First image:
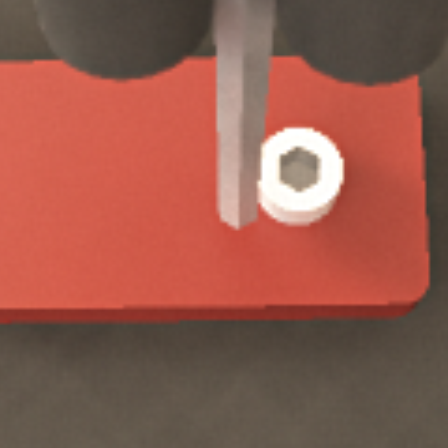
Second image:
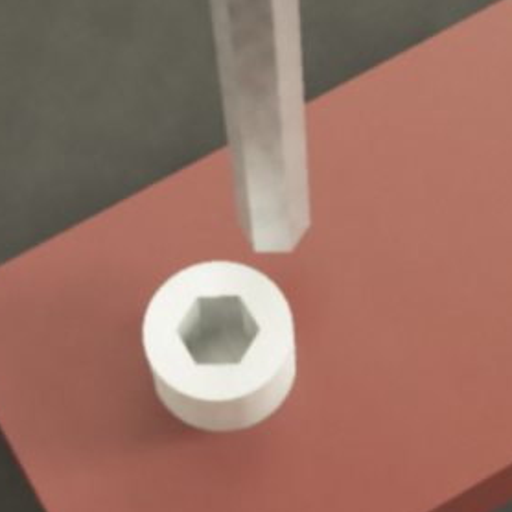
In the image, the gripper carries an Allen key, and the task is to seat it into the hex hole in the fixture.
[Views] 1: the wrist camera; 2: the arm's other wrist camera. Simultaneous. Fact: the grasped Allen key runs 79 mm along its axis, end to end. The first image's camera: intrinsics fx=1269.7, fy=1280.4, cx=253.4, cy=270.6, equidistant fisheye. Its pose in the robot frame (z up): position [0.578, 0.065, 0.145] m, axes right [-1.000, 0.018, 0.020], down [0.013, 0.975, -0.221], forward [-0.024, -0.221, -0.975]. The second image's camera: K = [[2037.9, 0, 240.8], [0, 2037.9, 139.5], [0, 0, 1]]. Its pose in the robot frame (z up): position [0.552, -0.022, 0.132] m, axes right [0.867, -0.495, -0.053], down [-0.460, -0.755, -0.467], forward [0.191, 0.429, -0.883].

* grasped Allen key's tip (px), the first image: (238, 209)
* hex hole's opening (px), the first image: (299, 169)
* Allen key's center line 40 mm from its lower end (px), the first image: (242, 68)
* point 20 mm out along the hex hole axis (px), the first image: (311, 104)
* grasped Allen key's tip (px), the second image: (274, 225)
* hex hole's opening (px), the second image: (217, 329)
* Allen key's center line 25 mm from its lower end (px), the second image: (256, 23)
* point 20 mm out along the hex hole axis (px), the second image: (194, 187)
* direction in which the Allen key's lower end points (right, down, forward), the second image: [0.05, 0.47, 0.88]
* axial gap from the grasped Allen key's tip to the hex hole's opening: 0 mm
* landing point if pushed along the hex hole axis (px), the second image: (274, 226)
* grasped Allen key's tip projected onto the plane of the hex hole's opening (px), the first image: (238, 209)
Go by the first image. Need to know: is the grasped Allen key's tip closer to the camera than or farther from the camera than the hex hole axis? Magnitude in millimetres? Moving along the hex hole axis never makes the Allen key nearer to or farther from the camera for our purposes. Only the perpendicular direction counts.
closer, 5 mm
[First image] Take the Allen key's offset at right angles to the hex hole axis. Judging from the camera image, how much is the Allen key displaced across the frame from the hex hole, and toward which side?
6 mm toward the left
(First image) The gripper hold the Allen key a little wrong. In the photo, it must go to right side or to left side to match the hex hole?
Right side
